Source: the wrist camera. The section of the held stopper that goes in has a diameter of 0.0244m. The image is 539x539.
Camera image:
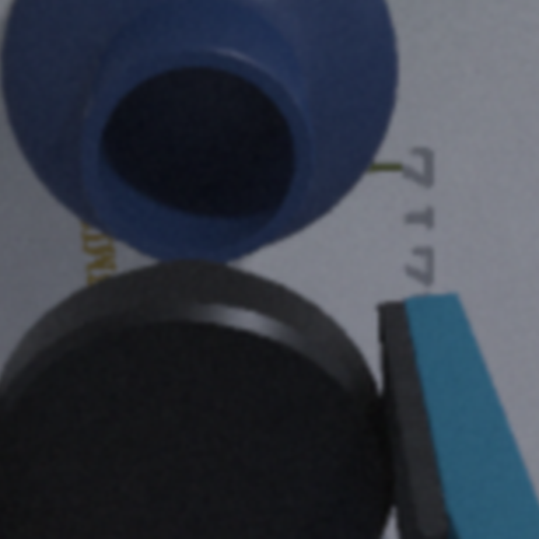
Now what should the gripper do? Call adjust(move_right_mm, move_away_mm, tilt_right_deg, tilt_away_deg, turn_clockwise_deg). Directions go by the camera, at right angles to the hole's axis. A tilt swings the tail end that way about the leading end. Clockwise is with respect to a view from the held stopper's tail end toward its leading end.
adjust(0.1, 0.0, 0, 0, 0)
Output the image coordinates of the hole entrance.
(196, 160)
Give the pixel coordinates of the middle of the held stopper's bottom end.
(189, 355)
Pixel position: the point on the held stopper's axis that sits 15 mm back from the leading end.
(187, 437)
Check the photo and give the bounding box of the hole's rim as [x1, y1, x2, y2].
[97, 66, 294, 250]
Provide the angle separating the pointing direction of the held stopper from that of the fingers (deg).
7
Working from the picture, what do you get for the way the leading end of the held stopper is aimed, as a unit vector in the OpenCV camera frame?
[-0.02, -0.50, 0.87]
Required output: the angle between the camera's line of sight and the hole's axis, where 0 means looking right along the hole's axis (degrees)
21
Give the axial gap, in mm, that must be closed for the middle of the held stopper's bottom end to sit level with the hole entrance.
51.9 mm
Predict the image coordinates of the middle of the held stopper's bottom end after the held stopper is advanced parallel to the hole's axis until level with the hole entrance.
(196, 160)
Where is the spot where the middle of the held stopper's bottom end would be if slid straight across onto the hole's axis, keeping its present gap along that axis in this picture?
(190, 355)
